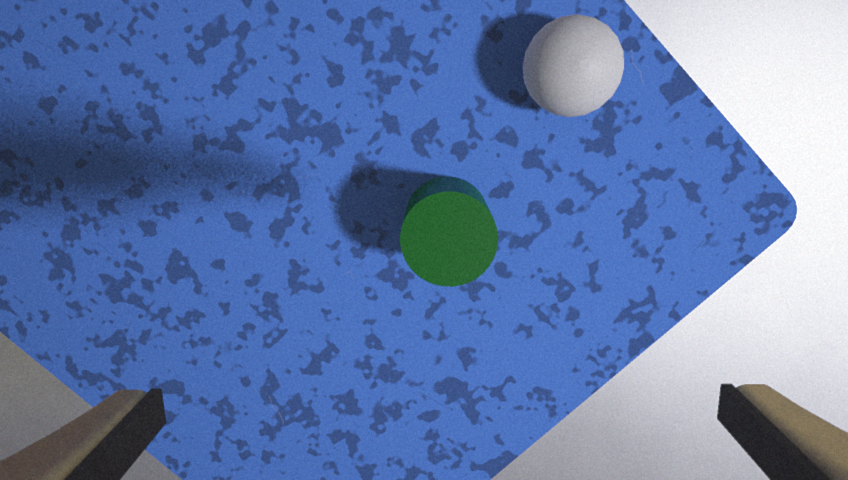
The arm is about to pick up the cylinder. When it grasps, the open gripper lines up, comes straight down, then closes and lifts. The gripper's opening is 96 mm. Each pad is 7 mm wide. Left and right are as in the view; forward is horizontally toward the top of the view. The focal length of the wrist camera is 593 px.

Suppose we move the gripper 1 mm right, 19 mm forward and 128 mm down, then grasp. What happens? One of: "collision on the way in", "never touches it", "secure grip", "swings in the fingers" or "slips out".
slips out

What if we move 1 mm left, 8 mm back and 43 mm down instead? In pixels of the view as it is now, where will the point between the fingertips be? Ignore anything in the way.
(433, 343)

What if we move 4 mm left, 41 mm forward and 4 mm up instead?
(413, 167)

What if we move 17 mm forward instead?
(439, 312)

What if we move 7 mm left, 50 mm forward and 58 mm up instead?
(328, 134)
